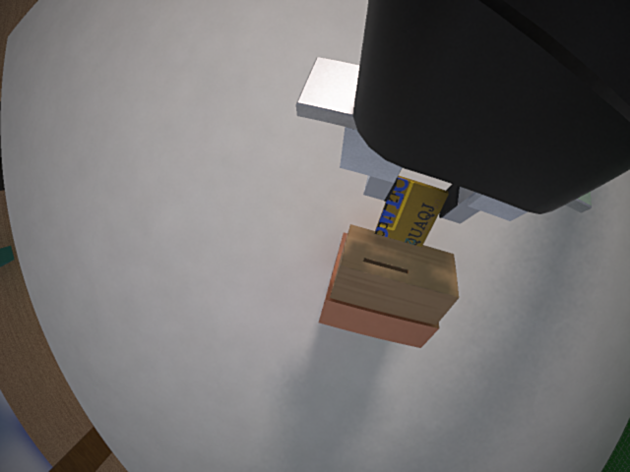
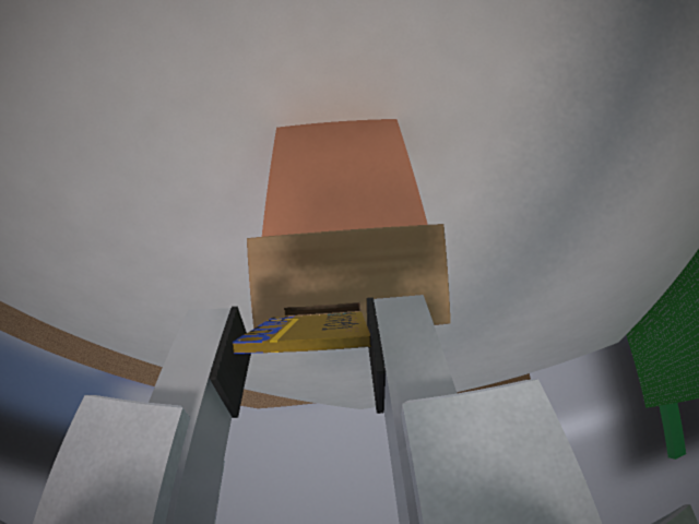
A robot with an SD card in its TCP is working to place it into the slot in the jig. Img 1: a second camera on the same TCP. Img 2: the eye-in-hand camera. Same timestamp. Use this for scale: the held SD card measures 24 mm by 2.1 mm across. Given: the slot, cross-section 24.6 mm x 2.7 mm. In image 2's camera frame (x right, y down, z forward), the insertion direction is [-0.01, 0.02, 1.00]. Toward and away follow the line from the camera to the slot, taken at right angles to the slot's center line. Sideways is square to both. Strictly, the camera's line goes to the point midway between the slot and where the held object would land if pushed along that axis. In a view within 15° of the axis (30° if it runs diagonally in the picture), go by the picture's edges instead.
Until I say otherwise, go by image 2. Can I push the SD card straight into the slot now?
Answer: Yes. It's lined up and straight, so slide it straight in.
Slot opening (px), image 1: [386, 265]
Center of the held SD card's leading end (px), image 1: [398, 239]
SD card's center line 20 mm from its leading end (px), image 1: [412, 206]
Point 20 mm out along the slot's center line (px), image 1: [399, 238]
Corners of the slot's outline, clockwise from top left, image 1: [364, 257], [408, 269], [408, 273], [363, 261]
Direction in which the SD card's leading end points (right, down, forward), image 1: [-0.14, 0.72, 0.68]
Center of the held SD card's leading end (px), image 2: [316, 318]
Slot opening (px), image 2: [321, 309]
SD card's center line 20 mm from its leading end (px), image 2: [307, 332]
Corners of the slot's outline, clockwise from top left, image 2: [283, 307], [359, 302], [360, 311], [284, 316]
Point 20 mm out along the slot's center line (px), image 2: [316, 319]
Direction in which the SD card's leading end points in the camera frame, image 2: [-0.01, 0.03, 1.00]
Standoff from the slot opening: 19.2 mm
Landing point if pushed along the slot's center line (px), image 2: [321, 309]
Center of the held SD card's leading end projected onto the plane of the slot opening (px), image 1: [386, 265]
